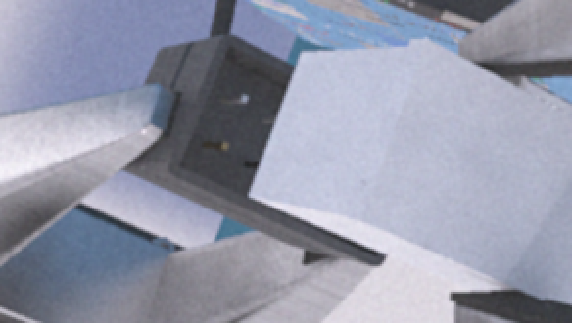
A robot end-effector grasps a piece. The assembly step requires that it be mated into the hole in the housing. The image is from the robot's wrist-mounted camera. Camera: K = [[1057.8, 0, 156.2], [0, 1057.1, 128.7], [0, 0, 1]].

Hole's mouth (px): [305, 153]
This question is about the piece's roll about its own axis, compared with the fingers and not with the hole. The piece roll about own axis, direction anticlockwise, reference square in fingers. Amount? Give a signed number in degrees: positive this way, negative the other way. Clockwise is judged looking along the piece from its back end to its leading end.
-21
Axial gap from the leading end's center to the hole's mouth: 20.0 mm
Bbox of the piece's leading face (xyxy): [247, 52, 506, 286]
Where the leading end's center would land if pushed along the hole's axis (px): [293, 166]
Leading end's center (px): [384, 174]
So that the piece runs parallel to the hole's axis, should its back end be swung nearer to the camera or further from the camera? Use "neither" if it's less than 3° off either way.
Nearer
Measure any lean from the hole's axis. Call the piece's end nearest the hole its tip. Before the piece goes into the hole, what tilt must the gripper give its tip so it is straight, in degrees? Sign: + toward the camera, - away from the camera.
-5°
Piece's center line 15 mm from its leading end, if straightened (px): [476, 182]
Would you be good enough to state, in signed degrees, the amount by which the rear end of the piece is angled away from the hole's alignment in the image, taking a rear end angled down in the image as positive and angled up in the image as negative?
+2°
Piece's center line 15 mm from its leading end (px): [488, 188]
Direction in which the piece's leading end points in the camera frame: [-0.39, -0.04, 0.92]
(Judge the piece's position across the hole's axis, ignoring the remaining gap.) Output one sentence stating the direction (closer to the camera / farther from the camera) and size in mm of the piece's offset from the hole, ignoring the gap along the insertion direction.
The piece is 1.3 mm closer to the camera.
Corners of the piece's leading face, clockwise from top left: [300, 52], [506, 155], [461, 286], [247, 195]
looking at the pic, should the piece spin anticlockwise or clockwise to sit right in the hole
clockwise
